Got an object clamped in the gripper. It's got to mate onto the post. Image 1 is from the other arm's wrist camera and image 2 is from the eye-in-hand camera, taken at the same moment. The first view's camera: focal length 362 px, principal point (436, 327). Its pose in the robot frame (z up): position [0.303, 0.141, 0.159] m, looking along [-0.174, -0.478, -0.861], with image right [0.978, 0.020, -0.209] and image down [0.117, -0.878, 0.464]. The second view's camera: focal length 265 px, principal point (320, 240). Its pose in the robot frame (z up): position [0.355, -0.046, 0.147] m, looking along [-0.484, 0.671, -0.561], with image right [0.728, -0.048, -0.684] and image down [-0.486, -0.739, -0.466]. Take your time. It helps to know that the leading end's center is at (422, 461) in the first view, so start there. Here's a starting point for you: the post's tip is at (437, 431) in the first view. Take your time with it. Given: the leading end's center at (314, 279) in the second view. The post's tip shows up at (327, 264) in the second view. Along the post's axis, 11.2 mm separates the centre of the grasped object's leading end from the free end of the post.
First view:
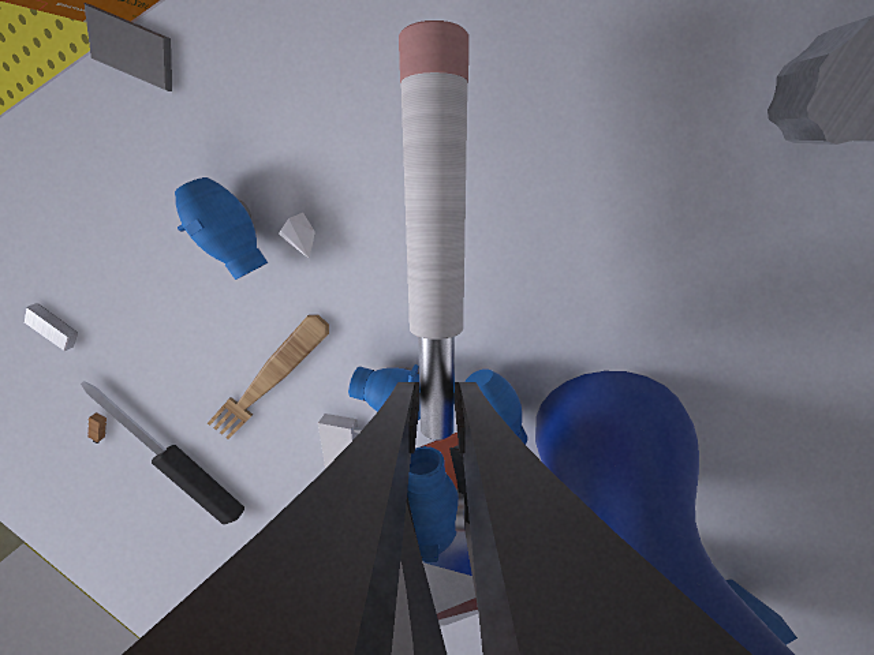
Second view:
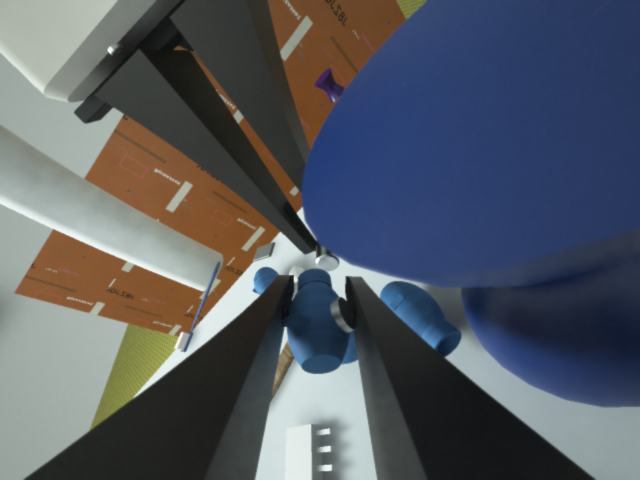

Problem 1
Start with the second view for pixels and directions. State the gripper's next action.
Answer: Swing the object's back end 5° to the left, pivoting on its leading end. Move the object 6.9 mm to the right. Then slide it straight on.
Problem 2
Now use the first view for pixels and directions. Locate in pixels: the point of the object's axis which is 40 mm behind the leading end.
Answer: (431, 534)
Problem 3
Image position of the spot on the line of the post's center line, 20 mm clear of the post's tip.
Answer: (437, 473)
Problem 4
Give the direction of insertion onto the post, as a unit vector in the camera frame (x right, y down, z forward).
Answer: [-0.01, -0.94, -0.33]
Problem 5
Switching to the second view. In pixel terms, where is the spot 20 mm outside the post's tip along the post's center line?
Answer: (327, 293)
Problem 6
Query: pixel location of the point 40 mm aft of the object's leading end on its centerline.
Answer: (320, 357)
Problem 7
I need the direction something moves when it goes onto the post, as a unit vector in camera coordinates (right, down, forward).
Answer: [0.01, -0.63, 0.78]
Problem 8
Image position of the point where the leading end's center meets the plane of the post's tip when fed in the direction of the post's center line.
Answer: (314, 264)
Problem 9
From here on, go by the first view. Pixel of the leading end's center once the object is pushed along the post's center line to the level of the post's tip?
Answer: (421, 436)
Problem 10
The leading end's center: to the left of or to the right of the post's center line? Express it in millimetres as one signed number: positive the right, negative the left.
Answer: -6.1
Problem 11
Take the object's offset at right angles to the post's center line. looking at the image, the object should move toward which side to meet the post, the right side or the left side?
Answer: the right side
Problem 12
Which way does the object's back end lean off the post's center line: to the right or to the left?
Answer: right
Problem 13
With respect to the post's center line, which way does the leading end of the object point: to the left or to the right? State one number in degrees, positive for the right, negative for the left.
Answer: -4
